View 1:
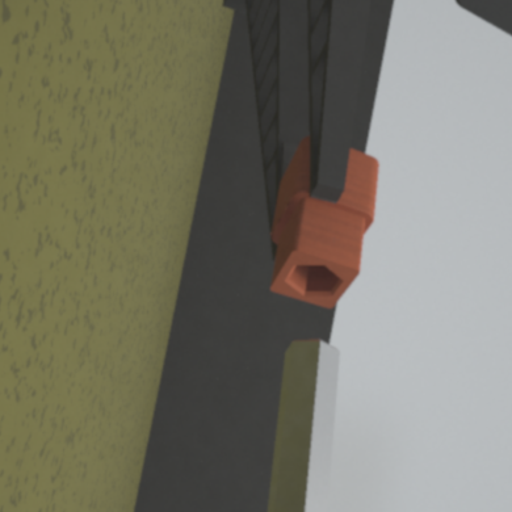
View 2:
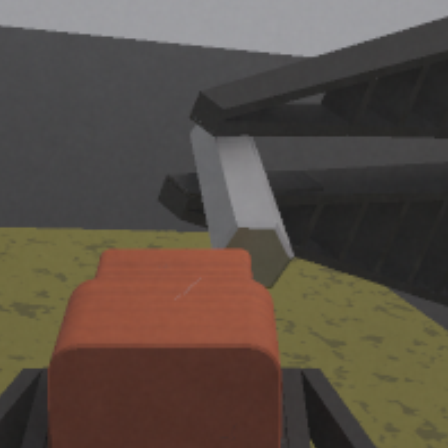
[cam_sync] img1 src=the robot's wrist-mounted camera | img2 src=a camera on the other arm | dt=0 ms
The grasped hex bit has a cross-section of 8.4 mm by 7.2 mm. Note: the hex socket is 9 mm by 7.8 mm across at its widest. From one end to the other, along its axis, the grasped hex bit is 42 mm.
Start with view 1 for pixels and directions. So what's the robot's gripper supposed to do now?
Tilt the grasped hex bit's back end 5.1° toward the camera, pivoting on its tip. Twist it 3.6° clockwise, as seen from its back end. Move the grasped hex bit 1.3 mm left and 7.4 mm away from the camera. Then slide it straight in.
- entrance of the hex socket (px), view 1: [313, 281]
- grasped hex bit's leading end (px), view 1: [312, 348]
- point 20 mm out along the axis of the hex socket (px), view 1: [299, 386]
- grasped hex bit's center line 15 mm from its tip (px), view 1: [303, 446]
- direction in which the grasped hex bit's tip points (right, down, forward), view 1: [0.09, -0.91, 0.41]
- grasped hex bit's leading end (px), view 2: [254, 257]
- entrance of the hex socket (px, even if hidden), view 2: [175, 313]
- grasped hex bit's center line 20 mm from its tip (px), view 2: [236, 190]
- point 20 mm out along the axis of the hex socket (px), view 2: [181, 239]
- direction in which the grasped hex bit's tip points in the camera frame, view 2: [0.08, 0.23, -0.97]
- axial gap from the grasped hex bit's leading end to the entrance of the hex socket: 17.1 mm
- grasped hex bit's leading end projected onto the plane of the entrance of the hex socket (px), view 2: [260, 323]
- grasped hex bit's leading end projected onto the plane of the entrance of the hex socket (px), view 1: [324, 255]
